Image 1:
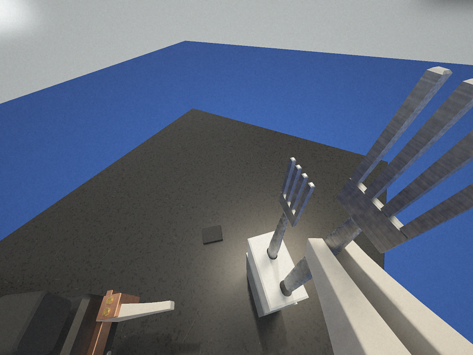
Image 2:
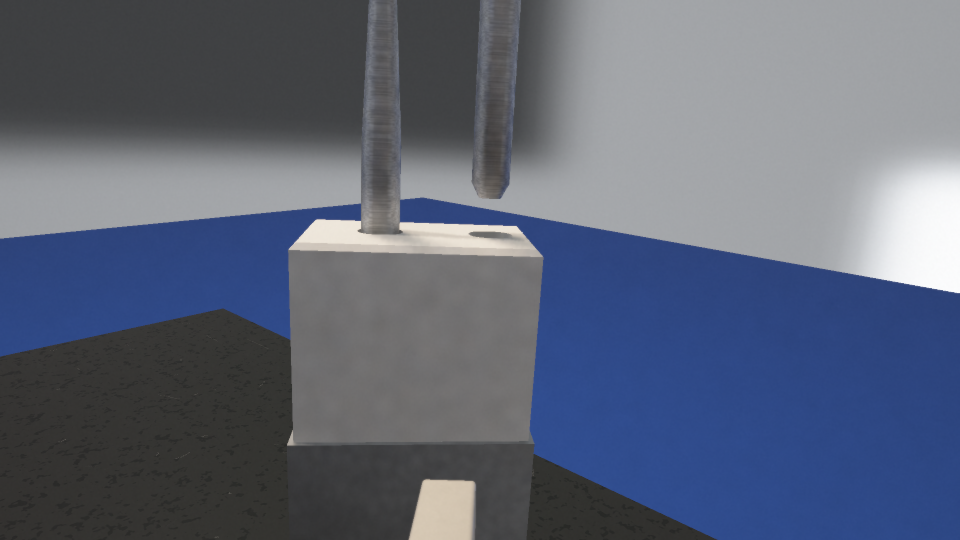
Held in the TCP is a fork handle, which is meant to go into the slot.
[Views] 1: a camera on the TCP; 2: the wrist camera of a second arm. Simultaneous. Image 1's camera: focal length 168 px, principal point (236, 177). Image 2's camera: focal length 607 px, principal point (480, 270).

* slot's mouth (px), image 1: (285, 288)
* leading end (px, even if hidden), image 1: (288, 285)
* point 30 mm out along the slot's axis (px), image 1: (292, 281)
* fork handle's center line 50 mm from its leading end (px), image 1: (303, 271)
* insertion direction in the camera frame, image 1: [0.05, 0.65, 0.76]
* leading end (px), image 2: (489, 197)
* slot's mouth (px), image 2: (490, 234)
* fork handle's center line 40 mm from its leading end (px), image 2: (498, 40)
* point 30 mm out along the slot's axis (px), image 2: (496, 122)
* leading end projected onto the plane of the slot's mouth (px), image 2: (487, 234)
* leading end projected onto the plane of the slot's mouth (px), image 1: (286, 287)
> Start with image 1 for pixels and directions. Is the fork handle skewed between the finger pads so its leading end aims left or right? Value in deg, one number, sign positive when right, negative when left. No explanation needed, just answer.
3
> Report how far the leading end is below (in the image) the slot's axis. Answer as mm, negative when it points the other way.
-0.8
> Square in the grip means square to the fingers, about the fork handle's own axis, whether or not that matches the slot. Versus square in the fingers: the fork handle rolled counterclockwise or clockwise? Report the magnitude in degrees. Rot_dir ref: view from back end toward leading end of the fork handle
counterclockwise, 17°
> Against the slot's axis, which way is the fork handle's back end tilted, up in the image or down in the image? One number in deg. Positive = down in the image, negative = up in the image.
0
